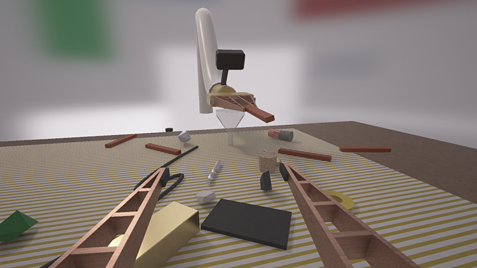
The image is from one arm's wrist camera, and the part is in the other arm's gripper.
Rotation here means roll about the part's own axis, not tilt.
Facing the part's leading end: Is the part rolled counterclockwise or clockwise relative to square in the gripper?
counterclockwise

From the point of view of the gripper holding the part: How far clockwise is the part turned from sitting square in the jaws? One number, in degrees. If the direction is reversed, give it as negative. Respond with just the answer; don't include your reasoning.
15.3

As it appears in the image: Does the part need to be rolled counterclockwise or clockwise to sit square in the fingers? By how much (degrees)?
15.3° clockwise

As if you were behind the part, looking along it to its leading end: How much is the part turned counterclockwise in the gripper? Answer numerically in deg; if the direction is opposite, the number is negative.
-15.3
